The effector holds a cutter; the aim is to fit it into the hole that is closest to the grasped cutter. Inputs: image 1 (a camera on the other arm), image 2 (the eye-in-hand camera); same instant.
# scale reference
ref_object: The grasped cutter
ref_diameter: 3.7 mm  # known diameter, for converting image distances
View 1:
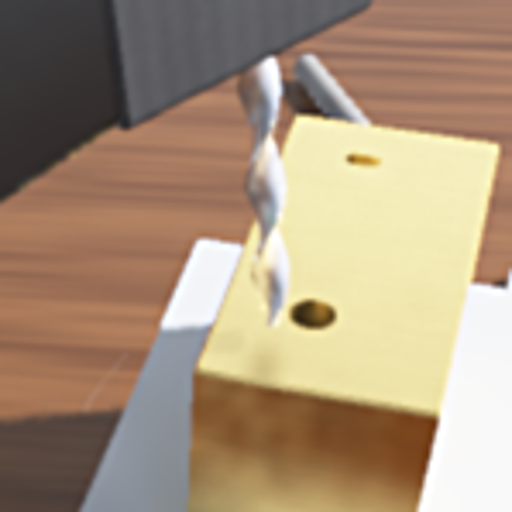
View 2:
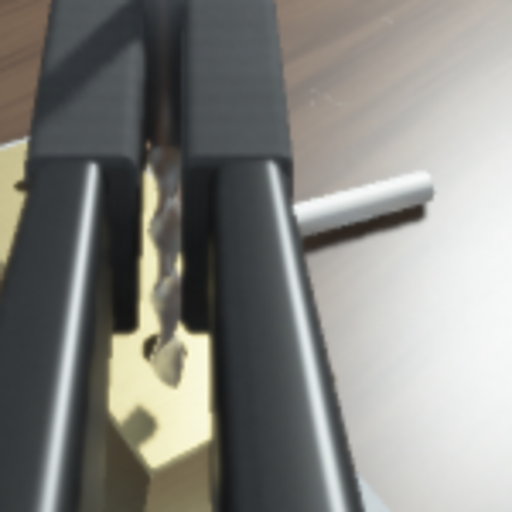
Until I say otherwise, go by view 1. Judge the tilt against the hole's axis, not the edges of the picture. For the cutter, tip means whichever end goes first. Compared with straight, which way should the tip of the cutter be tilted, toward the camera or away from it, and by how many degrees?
Away from the camera, 3°
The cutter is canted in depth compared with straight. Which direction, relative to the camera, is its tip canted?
Toward the camera
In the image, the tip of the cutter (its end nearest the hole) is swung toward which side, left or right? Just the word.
right
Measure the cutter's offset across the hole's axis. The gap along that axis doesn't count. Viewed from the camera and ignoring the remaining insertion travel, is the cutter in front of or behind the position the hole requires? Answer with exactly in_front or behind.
in_front
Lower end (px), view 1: (272, 316)
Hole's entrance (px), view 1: (312, 314)
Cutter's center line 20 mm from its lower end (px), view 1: (260, 122)
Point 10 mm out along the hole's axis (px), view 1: (323, 229)
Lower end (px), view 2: (166, 377)
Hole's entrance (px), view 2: (164, 350)
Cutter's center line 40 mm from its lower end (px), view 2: (163, 71)
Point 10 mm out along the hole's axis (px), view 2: (175, 281)
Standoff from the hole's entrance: 2.5 mm
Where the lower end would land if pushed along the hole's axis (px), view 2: (163, 394)
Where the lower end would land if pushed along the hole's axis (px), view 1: (270, 337)
